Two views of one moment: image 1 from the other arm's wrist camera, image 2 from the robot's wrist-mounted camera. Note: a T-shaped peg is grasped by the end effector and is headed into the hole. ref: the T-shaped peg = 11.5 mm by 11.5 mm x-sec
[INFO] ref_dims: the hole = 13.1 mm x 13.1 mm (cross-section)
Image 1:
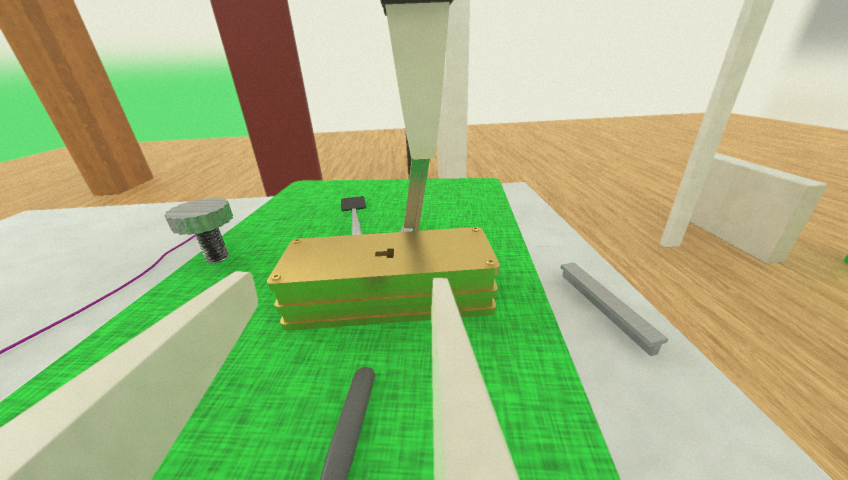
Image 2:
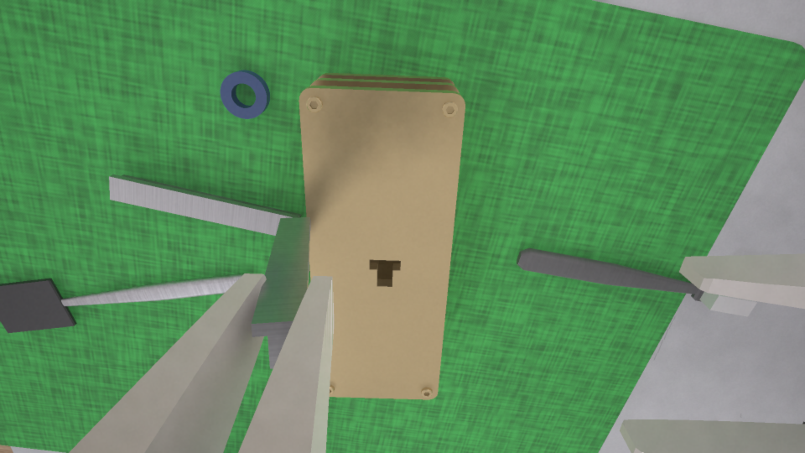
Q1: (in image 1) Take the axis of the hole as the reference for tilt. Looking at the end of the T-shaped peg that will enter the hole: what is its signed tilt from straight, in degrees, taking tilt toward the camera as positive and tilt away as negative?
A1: -11°
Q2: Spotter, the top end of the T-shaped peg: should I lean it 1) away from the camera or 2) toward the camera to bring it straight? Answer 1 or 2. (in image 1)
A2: 1
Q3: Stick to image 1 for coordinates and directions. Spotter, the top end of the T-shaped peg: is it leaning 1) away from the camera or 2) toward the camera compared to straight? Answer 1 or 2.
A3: 2
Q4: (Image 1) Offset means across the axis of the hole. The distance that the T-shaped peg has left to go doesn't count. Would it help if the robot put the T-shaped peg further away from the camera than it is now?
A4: No
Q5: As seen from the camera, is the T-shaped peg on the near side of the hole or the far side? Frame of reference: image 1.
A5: far
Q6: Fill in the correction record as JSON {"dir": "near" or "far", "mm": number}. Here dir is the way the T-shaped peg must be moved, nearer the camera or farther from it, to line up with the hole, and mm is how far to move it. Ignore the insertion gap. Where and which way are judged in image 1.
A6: {"dir": "near", "mm": 34.7}
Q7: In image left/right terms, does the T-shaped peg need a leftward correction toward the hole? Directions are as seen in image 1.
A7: Yes
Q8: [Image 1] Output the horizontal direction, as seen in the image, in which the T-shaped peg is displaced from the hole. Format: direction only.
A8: right
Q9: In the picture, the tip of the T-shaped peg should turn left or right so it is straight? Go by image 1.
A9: right
